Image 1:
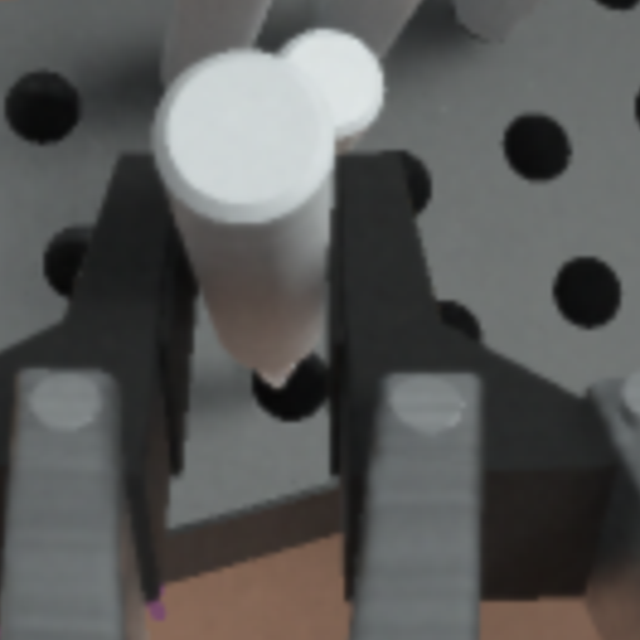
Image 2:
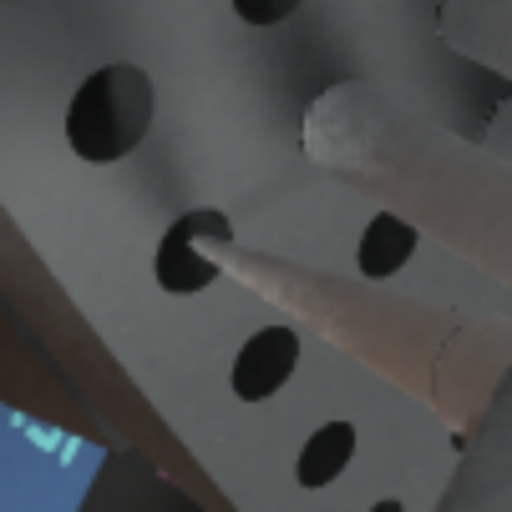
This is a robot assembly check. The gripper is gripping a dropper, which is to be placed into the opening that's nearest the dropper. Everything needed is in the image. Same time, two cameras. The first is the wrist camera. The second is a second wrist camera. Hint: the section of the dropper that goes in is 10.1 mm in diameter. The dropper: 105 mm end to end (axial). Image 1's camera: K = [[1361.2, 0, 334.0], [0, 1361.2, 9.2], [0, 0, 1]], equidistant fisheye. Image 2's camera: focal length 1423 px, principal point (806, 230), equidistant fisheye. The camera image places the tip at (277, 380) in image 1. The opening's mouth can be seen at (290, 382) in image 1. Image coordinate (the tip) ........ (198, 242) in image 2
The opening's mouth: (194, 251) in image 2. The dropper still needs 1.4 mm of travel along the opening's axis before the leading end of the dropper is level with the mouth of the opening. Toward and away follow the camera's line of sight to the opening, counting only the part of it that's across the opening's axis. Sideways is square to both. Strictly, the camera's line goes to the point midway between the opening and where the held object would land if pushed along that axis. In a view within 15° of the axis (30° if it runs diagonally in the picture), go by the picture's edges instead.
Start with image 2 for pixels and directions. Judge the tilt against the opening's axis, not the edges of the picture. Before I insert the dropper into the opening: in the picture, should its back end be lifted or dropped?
Dropped
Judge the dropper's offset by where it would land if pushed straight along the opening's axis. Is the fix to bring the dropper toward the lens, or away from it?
Away from the lens, 1.8 mm.
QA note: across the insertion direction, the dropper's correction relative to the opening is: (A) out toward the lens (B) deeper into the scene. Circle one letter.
B
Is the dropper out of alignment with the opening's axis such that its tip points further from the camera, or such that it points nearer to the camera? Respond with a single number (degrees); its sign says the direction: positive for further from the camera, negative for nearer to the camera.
8
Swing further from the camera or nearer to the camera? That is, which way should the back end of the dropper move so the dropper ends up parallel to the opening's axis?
further
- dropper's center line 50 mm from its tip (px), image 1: (266, 307)
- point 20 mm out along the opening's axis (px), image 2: (303, 333)
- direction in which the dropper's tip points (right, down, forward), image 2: [-0.83, -0.26, 0.49]
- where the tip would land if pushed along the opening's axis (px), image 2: (191, 236)
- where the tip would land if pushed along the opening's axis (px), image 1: (275, 381)
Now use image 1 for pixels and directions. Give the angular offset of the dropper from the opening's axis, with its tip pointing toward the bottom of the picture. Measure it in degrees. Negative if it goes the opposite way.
1
